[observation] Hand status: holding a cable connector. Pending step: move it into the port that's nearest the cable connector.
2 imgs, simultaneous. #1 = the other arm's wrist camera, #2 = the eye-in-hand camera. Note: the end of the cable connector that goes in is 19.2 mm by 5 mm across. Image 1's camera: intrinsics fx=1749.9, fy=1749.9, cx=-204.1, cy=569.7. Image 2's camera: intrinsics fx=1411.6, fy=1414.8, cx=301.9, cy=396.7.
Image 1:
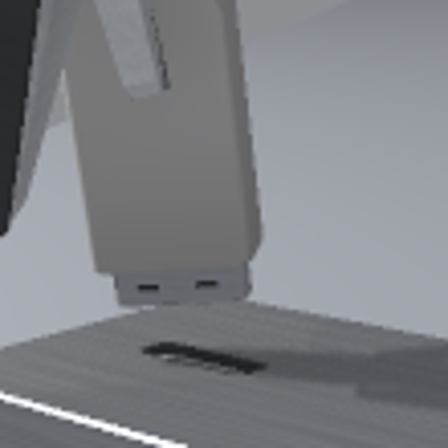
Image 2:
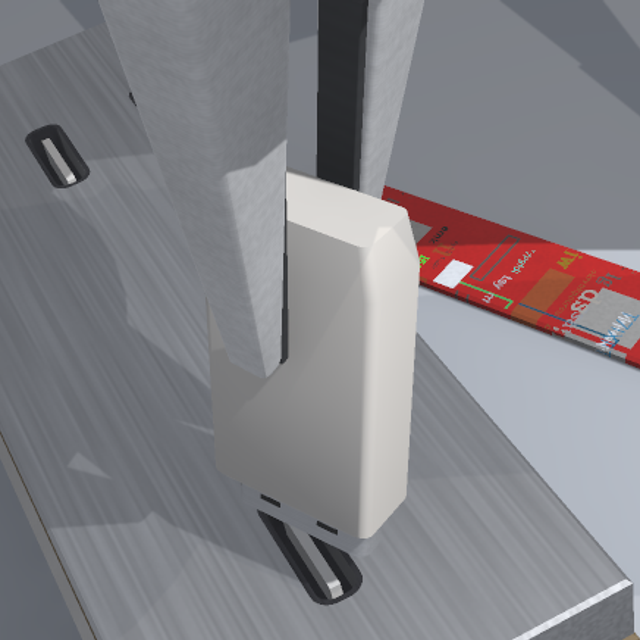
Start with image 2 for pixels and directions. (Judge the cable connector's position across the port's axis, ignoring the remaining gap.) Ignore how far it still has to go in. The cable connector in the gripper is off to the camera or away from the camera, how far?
To the camera, 3.3 mm.
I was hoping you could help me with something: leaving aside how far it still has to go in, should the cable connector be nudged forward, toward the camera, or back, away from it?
back
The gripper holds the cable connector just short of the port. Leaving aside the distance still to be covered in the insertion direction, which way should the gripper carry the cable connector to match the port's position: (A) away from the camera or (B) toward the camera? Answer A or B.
A
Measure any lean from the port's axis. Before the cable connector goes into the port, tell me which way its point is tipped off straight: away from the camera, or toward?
Toward
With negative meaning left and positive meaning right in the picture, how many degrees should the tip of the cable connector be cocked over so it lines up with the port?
11°
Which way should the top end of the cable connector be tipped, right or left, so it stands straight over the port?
It should be tipped left.
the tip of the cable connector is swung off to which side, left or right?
left
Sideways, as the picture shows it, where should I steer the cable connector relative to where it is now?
Further left
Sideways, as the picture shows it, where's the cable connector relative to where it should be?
Too far right
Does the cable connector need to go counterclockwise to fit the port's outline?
No
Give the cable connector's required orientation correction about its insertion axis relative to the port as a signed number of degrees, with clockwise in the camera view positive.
31°
